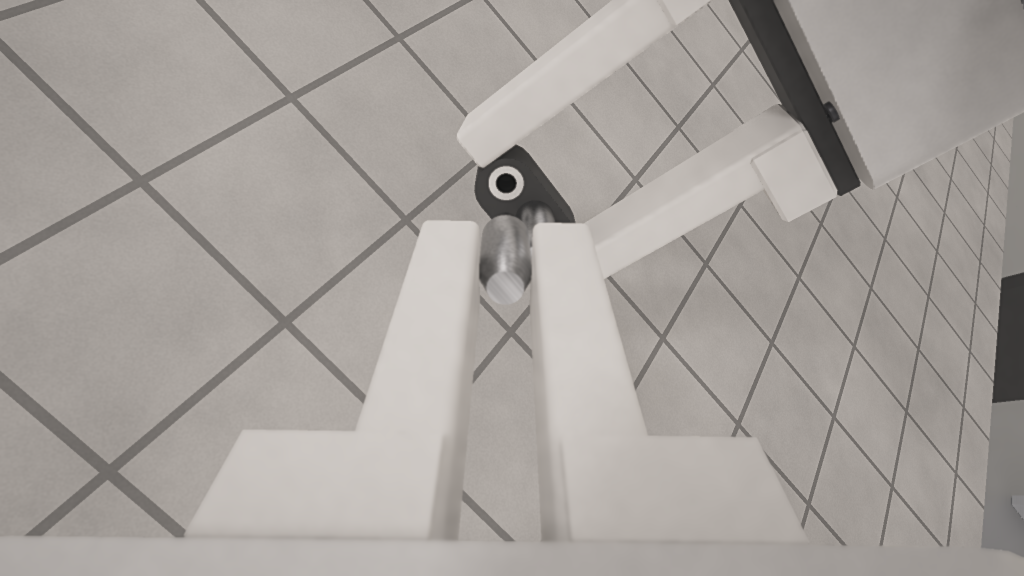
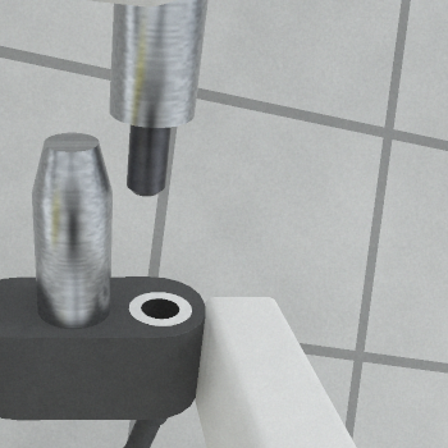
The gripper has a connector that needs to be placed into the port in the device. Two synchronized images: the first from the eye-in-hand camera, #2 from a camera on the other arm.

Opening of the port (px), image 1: (506, 183)
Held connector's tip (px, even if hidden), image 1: (505, 221)
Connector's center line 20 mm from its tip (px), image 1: (505, 253)
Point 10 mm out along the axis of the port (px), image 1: (505, 195)
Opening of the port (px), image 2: (160, 308)
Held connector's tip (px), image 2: (145, 190)
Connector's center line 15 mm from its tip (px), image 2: (154, 80)
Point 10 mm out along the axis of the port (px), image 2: (164, 250)
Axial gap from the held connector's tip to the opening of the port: 18.3 mm
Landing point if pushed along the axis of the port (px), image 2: (139, 300)
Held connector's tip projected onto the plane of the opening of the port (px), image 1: (506, 196)

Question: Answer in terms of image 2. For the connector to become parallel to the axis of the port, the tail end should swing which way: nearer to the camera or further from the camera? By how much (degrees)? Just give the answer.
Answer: 1.5° further

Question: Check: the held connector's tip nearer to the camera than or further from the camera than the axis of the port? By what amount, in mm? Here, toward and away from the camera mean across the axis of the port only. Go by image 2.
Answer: 2.0 mm further

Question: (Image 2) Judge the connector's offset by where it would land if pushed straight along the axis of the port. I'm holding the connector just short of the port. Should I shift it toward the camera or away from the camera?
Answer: I should shift it toward the camera.

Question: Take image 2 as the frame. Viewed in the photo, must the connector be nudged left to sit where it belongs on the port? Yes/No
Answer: No

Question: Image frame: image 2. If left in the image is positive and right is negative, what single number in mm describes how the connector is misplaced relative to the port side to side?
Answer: +3.2 mm
